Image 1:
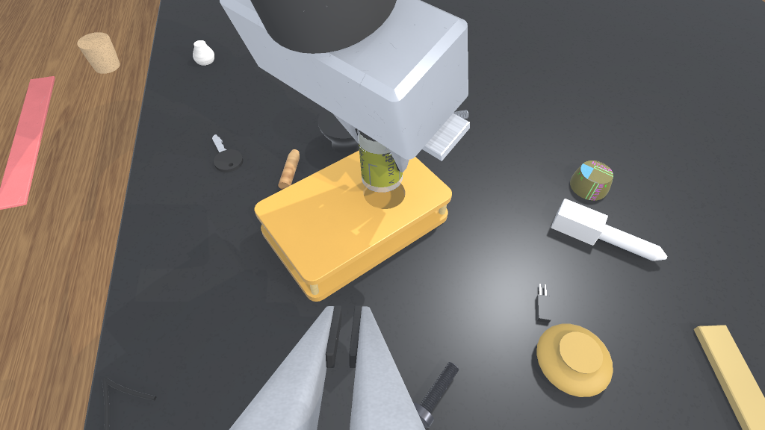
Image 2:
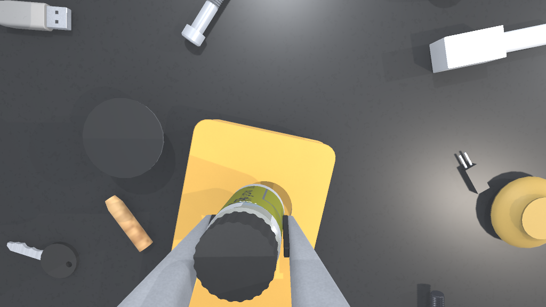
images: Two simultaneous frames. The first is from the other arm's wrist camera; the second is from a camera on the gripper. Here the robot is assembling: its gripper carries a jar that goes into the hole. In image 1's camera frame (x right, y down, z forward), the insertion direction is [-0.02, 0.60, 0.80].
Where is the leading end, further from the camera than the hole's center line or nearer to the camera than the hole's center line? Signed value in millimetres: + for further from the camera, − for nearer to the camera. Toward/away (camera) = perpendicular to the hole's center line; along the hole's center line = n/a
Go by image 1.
4
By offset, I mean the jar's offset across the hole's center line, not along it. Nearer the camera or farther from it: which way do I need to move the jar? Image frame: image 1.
Nearer the camera.
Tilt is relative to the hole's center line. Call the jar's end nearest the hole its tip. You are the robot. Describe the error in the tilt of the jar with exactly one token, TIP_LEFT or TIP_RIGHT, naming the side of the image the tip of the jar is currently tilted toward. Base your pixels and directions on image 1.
TIP_RIGHT
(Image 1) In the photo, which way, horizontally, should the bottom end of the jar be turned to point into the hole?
Left
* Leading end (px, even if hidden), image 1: (382,179)
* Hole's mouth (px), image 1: (384,192)
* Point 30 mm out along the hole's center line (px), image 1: (385,163)
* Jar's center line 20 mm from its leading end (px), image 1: (381,158)
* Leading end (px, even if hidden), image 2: (256,210)
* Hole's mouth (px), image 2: (264,208)
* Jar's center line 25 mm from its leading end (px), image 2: (249,227)
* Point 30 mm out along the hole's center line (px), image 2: (262,227)
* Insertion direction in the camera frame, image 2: [0.01, -0.11, 0.99]
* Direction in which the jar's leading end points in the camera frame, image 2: [0.07, -0.11, 0.99]
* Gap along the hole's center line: 10 mm
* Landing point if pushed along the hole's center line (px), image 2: (257,205)
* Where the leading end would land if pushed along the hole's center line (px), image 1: (382,188)
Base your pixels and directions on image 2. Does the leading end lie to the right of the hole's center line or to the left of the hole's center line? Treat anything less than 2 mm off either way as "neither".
Left
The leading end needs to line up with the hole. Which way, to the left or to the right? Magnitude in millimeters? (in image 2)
4 mm right
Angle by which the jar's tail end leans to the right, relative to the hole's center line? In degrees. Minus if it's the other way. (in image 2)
-3.6
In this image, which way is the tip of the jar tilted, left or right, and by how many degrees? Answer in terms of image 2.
Right, 3.6 degrees
